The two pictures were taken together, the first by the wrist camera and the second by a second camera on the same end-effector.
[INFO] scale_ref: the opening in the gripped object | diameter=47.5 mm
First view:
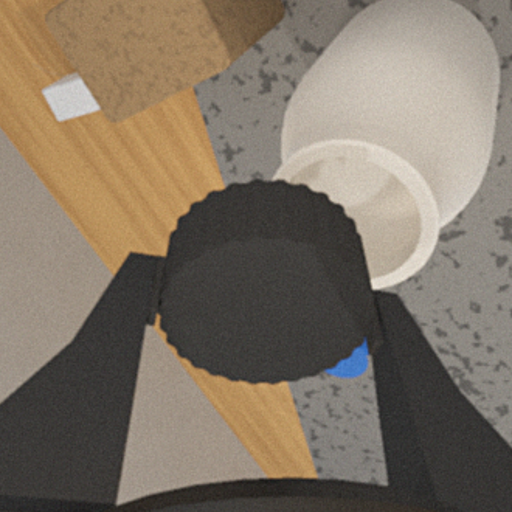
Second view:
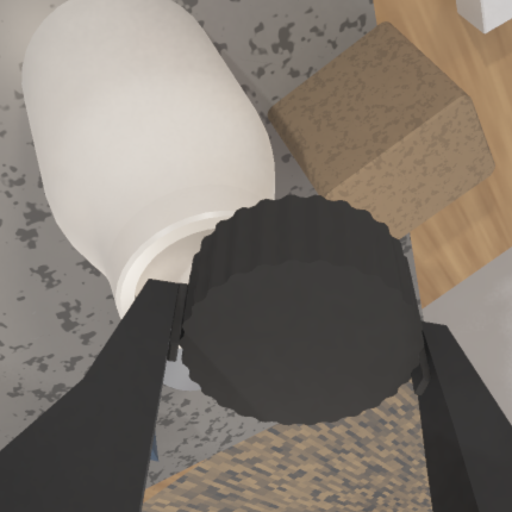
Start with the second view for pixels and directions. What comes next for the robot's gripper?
Swing the gripped object's back end 19° right and 10° away from the camera, pivoting on its leading end. Shift the gripped object 20 mm left and 2 mm away from the camera. Then slide it straight on.
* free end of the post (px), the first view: (348,222)
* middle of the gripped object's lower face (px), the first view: (265,260)
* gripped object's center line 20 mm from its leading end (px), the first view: (266,316)
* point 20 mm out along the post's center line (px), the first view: (328,266)
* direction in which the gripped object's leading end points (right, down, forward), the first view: [-0.02, -0.69, 0.72]
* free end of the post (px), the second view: (210,287)
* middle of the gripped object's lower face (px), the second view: (299,286)
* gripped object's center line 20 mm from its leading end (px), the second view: (301,349)
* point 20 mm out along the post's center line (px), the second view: (235,346)
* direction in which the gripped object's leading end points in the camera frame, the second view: [-0.02, -0.69, 0.72]
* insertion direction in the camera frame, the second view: [-0.37, -0.70, 0.61]
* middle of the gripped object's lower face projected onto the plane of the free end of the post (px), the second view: (278,248)
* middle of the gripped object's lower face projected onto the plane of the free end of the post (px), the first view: (281,231)
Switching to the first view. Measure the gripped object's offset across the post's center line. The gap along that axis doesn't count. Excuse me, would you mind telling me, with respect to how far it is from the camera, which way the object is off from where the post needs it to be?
Too far from the camera
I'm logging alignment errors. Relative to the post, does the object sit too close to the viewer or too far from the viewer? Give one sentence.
It sits too far from the viewer.
